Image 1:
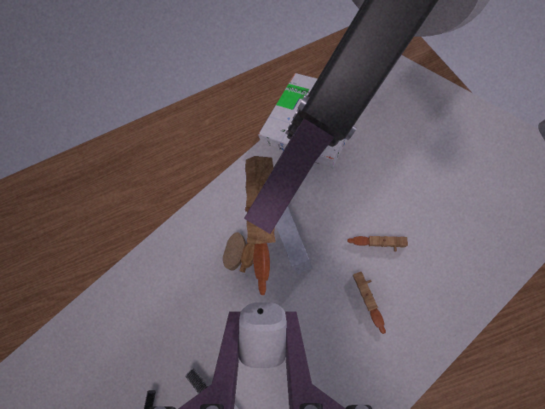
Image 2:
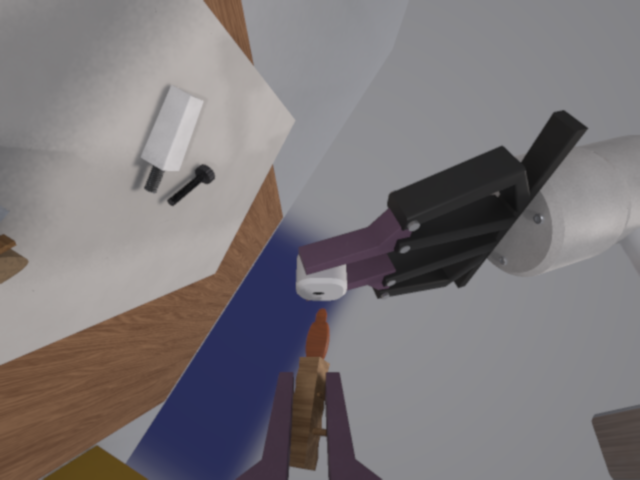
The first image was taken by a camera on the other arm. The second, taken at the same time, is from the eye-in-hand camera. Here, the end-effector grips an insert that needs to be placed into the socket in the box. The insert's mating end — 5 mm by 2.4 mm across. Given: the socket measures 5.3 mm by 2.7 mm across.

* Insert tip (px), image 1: (262, 294)
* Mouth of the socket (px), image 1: (260, 311)
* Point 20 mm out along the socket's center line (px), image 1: (260, 263)
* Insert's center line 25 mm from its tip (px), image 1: (260, 231)
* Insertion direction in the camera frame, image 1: [-0.02, 0.99, 0.10]
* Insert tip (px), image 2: (322, 309)
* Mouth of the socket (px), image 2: (318, 293)
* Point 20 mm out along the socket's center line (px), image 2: (318, 339)
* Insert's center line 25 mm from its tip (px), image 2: (313, 372)
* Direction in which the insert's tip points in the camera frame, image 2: [0.14, -0.81, 0.56]
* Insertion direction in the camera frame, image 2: [-0.01, -0.80, 0.60]
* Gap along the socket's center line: 7.7 mm
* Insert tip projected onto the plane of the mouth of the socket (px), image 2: (322, 292)
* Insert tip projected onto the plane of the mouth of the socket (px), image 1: (262, 313)

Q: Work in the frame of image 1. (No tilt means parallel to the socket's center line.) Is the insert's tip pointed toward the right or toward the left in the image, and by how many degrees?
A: Toward the right, 2°

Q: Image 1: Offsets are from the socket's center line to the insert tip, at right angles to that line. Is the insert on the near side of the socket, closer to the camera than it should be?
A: Yes

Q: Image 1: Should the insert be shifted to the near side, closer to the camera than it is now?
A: No

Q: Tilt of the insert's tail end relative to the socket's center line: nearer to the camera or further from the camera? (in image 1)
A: Further

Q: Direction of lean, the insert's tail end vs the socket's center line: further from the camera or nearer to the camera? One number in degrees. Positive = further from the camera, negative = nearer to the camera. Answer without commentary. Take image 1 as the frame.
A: 9

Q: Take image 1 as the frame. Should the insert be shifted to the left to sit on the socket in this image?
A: Yes

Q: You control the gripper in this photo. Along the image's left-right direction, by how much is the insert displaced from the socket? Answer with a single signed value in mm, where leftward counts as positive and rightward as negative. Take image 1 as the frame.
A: -0.7 mm

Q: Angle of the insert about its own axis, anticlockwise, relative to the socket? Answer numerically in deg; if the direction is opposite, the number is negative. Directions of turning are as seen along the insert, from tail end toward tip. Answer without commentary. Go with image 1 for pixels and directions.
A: 29

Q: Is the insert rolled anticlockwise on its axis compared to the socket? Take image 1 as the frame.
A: Yes

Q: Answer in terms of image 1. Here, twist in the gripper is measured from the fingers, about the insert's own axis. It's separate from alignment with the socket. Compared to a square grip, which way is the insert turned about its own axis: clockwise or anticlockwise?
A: Anticlockwise
